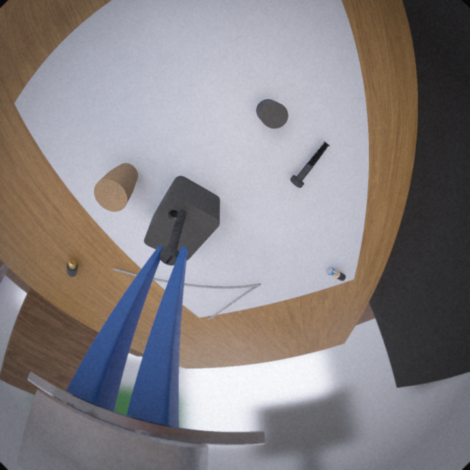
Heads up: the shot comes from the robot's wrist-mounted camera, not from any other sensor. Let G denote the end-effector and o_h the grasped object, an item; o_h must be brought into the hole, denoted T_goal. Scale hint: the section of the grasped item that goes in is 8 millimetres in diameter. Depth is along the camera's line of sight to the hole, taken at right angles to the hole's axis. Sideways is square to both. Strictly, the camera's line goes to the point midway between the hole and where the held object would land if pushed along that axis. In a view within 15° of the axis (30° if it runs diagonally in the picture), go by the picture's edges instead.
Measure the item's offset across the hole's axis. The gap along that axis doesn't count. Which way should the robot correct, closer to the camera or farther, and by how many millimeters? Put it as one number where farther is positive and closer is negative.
+5 mm

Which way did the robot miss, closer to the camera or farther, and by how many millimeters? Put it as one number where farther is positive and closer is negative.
-5 mm

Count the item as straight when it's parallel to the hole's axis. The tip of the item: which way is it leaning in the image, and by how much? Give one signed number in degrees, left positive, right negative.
-2°

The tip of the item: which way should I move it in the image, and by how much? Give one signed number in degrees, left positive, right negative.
2°

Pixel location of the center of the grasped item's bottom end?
(182,212)

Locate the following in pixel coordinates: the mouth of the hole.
(173,215)

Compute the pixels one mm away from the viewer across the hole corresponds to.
0.8

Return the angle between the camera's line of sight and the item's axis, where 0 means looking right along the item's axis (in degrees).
40

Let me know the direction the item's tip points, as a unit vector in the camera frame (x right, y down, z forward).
[0.00, -0.70, 0.71]

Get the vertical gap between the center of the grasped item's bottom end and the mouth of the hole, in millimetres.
0

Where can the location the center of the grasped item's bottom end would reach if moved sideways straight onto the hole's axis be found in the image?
(173,215)

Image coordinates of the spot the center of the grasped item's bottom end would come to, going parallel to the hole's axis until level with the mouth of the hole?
(182,212)
